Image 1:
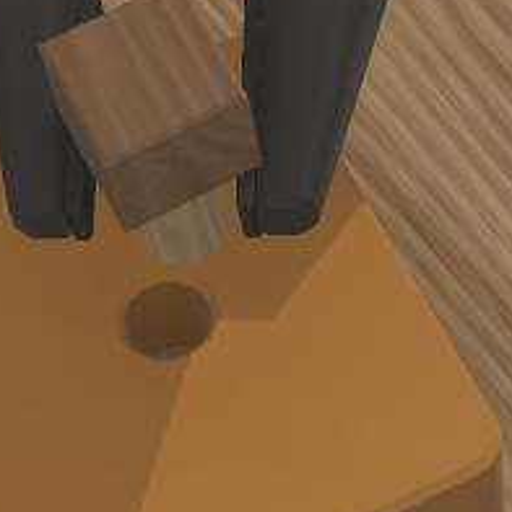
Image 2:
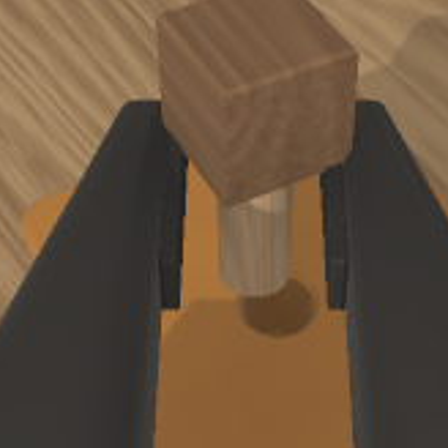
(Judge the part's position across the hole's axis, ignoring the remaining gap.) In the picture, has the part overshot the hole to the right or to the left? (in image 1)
It has overshot to the right.
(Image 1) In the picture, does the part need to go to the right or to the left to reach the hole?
It needs to go to the left.
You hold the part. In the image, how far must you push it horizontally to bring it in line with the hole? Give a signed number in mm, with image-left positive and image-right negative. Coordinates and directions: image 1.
+3.5 mm
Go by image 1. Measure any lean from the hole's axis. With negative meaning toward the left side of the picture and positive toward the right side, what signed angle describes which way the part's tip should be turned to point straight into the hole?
-2°
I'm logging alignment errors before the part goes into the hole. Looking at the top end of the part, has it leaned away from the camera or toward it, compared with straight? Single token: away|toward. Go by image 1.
toward
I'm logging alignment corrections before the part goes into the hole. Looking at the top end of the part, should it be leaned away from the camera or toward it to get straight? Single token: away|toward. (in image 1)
away
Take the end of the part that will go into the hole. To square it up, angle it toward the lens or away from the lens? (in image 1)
Toward the lens
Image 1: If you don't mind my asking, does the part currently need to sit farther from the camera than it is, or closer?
closer
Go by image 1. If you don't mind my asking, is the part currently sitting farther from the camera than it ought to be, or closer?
farther
